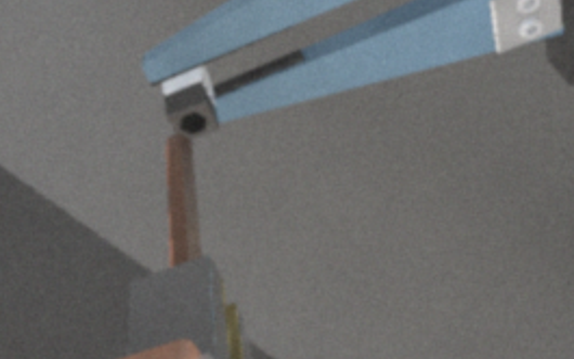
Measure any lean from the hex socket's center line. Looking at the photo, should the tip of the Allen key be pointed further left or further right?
It should be pointed further left.

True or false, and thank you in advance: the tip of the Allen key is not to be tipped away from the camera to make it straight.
True

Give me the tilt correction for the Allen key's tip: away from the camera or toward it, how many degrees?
Toward the camera, 8°

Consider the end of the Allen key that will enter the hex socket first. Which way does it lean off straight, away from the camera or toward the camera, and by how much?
Away from the camera, 8°

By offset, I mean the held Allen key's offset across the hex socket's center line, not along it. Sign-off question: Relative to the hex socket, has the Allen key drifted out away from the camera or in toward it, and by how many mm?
Out away from the camera, 1 mm

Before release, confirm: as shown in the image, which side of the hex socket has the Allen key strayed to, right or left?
Left

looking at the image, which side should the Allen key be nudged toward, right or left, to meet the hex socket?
right
